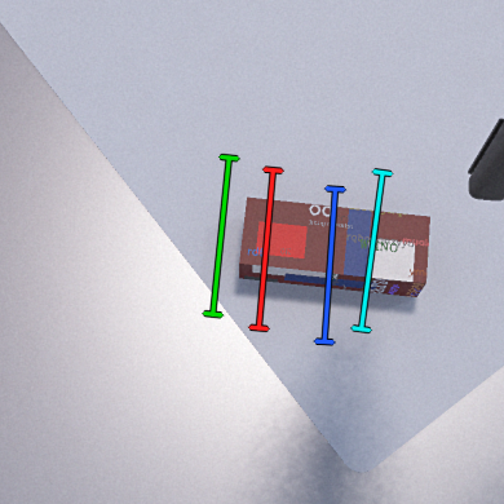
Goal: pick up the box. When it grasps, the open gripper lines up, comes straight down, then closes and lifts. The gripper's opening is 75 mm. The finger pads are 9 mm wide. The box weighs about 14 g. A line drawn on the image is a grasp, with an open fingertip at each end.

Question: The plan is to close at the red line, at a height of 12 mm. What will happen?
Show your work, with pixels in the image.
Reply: Open fingertips: (258, 328) and (273, 170)
Way in: clear.
The fingers overlap it by 9 mm from their tips.
Width at the pads: 31 mm
Once gripped, the pads press on it head-on.
Weight: about 14 g
Center of mass: (333, 247), 30 mm horizontally from the middle of where it's gripped
The pads can hold that.
Answer: It's held firmly, and lifts cleanly.
